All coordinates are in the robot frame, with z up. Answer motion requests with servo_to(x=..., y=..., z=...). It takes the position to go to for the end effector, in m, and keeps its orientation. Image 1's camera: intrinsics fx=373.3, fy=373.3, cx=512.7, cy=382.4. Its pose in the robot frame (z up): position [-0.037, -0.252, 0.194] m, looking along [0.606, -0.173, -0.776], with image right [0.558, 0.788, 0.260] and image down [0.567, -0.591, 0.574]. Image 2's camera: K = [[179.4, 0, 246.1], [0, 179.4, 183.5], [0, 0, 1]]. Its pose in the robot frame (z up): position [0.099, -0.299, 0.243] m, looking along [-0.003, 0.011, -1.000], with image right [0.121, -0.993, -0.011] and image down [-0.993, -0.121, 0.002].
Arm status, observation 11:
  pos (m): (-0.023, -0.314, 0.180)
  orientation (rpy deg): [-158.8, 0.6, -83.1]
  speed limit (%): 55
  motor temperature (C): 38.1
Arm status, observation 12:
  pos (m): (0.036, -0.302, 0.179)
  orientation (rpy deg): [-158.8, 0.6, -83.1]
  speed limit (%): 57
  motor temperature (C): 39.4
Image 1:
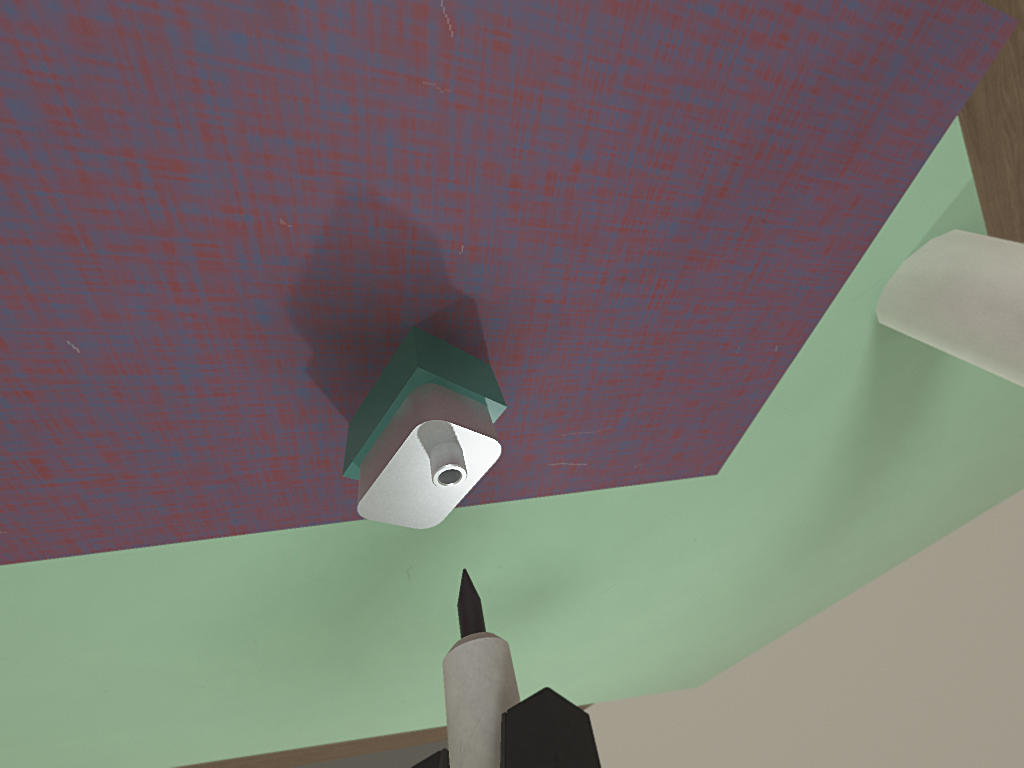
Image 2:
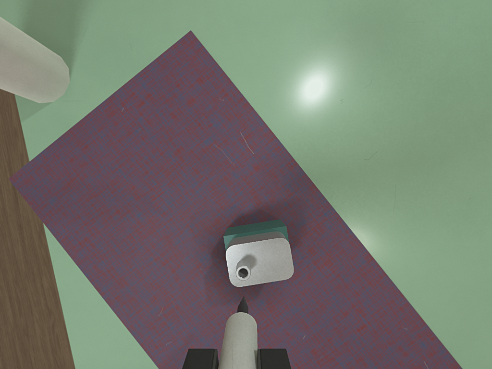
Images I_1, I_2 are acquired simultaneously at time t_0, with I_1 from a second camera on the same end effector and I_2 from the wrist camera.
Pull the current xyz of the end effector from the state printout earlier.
(0.036, -0.302, 0.179)

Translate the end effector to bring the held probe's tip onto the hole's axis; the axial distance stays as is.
servo_to(x=0.035, y=-0.301, z=0.179)

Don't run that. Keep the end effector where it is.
servo_to(x=0.036, y=-0.302, z=0.179)

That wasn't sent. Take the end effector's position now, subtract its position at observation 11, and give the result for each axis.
(0.059, 0.012, -0.001)
